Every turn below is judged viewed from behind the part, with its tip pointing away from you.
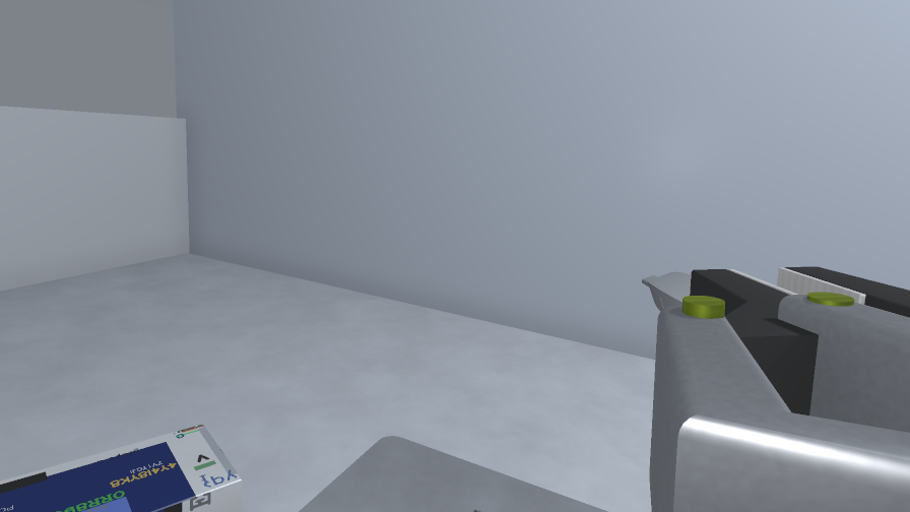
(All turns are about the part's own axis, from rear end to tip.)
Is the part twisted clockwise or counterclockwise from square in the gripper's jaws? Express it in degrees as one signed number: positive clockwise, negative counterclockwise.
-20
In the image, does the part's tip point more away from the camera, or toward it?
away
